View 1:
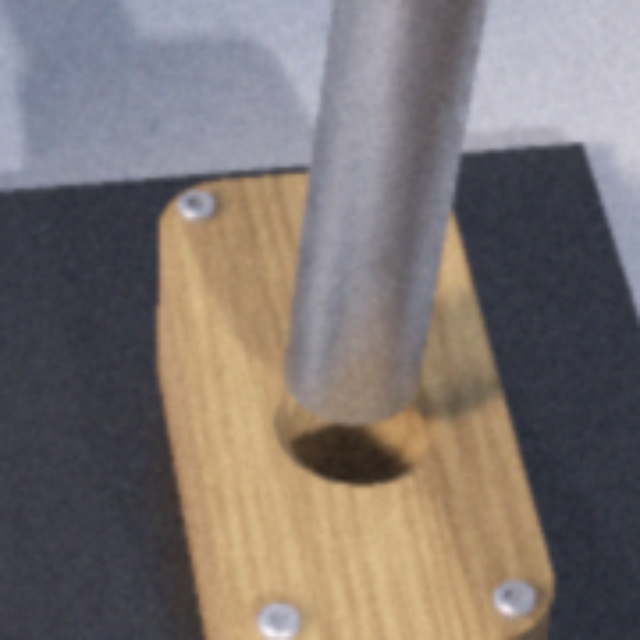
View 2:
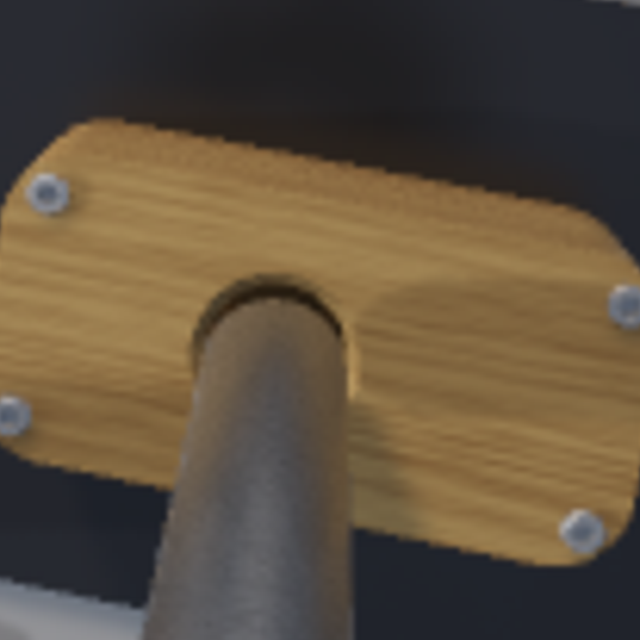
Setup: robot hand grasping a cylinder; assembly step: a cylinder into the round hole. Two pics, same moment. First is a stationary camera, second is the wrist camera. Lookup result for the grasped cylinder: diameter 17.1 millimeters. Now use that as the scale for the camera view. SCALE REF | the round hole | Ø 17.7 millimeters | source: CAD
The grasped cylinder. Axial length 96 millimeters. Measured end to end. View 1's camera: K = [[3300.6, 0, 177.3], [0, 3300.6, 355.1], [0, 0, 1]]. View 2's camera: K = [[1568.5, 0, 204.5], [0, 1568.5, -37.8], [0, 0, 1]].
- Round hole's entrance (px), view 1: [358, 423]
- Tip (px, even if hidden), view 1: [349, 386]
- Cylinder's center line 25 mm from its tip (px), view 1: [372, 240]
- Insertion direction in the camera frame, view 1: [-0.01, 0.69, 0.72]
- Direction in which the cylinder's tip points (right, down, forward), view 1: [-0.07, 0.70, 0.71]
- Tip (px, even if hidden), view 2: [274, 363]
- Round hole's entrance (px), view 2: [275, 357]
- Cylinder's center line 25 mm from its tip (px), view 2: [266, 454]
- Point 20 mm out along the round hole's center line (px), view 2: [270, 413]
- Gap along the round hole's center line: 7.2 mm
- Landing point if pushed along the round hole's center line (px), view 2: [276, 344]
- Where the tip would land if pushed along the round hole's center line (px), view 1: [346, 425]
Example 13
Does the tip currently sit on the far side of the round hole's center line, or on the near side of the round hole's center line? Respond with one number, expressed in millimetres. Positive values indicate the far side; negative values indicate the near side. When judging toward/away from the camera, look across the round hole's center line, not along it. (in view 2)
-1.6
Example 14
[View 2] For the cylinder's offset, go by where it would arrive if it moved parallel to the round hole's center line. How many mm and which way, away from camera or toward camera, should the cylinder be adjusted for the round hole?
1.6 mm away from the camera.
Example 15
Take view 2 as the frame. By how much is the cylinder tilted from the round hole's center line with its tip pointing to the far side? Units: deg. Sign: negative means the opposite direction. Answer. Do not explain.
-4
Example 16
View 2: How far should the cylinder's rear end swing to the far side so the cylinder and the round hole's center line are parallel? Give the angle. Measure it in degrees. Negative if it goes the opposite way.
-4
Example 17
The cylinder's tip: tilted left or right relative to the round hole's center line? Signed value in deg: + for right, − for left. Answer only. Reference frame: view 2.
0
